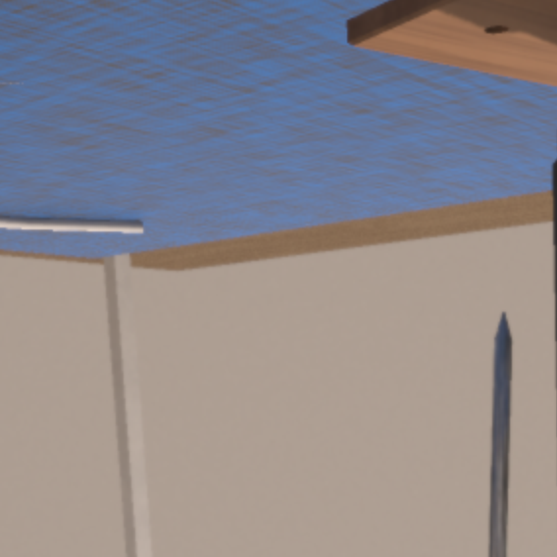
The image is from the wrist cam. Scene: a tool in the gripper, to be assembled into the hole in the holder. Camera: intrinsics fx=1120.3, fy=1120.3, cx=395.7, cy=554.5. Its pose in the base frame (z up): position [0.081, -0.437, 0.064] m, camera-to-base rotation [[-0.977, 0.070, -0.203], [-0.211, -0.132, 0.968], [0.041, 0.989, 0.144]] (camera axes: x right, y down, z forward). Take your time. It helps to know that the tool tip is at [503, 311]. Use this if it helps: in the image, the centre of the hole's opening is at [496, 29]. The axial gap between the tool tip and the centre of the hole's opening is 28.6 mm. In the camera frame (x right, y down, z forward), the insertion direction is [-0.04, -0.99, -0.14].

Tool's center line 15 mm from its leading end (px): [500, 452]
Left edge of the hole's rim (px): [483, 30]
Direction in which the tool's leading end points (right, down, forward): [0.01, -0.99, -0.14]
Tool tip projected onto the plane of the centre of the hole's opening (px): [496, 29]
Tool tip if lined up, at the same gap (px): [503, 311]
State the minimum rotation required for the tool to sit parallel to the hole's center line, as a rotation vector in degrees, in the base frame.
[1, -3, 0]
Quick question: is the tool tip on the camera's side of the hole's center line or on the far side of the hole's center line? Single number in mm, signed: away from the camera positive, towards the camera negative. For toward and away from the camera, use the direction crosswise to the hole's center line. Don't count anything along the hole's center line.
0.0
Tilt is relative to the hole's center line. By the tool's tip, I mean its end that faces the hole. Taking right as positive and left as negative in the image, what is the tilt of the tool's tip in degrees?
3.1°
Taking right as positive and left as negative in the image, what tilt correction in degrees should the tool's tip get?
-3.1°
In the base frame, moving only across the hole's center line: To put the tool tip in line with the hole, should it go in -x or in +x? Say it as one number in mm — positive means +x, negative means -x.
0.0
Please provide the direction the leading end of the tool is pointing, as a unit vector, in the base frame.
[-0.05, -0.01, -1.00]
